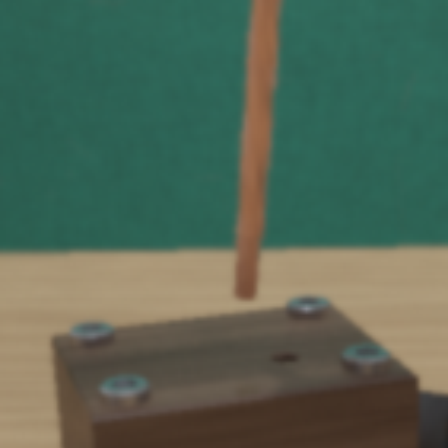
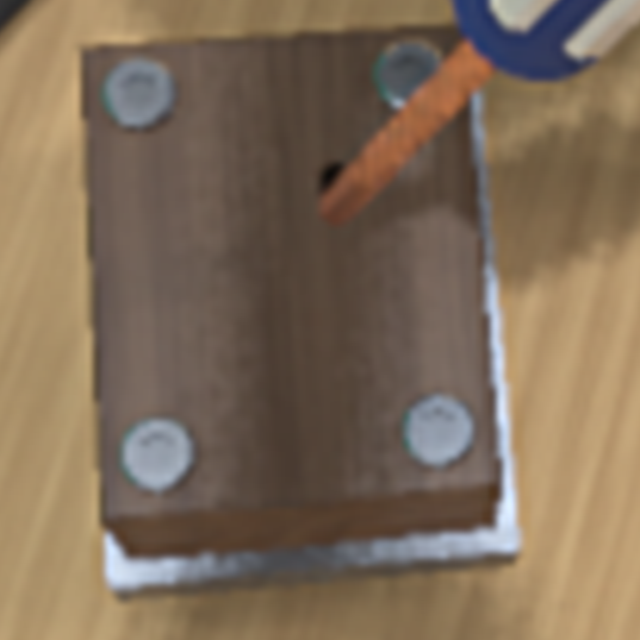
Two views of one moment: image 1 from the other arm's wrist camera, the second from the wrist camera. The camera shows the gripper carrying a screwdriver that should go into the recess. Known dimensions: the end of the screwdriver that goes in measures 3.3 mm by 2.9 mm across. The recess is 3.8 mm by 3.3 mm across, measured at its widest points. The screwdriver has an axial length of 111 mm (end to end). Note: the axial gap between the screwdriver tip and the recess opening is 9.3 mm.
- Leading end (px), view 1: [245, 296]
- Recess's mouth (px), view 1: [285, 357]
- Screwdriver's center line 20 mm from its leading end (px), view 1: [255, 161]
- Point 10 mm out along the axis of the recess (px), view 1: [283, 287]
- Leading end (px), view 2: [334, 210]
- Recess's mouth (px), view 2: [337, 180]
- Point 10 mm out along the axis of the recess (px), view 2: [334, 149]
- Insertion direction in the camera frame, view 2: [-0.12, 0.27, 0.96]
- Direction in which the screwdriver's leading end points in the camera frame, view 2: [-0.40, 0.29, 0.87]
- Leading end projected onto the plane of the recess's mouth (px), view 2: [337, 236]
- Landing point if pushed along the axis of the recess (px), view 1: [247, 361]
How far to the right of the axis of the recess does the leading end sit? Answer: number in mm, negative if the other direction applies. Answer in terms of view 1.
-5.2
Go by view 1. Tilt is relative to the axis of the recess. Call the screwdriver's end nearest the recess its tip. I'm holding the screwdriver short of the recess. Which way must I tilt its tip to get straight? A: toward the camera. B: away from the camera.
A
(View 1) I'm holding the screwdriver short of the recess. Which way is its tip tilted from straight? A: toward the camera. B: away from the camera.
B
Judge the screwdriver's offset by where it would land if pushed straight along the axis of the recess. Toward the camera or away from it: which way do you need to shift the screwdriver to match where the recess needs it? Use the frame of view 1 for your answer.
Away
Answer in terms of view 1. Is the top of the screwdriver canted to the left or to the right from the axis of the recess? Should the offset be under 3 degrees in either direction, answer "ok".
Right
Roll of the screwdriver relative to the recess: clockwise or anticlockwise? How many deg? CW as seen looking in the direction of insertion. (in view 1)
Hard to tell from this view: somewhere between 29 degrees clockwise and 12 degrees anticlockwise. I'd look again from closer, or from another side.
